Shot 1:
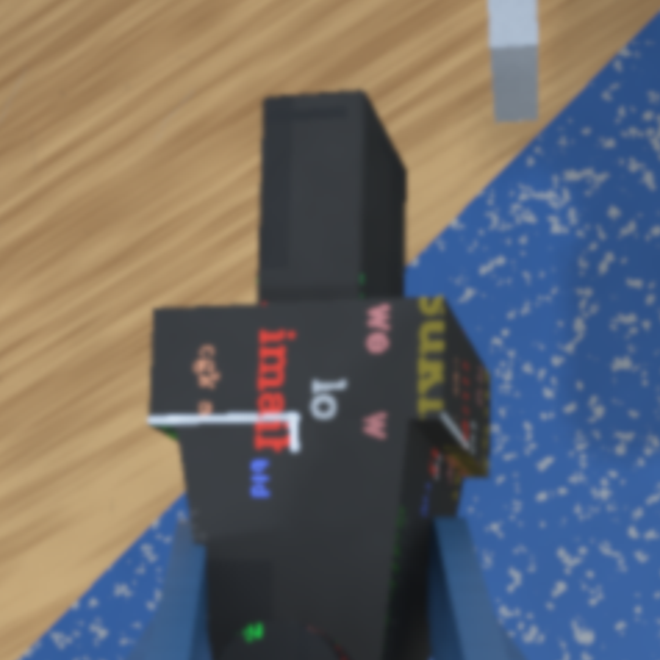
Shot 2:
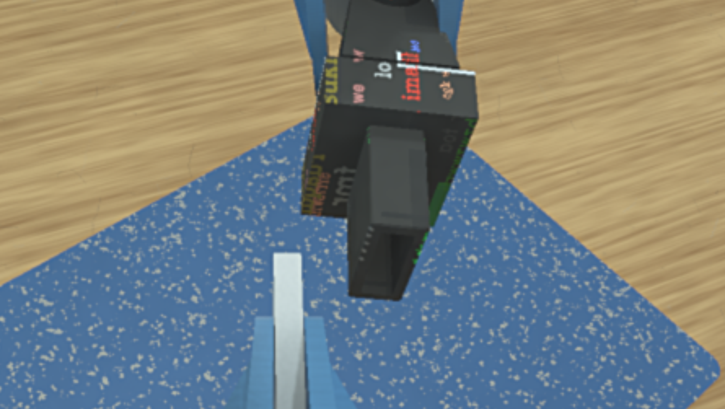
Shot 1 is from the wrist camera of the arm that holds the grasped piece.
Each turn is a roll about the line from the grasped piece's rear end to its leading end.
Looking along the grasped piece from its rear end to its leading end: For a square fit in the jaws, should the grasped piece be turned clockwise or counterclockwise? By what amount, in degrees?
13° clockwise
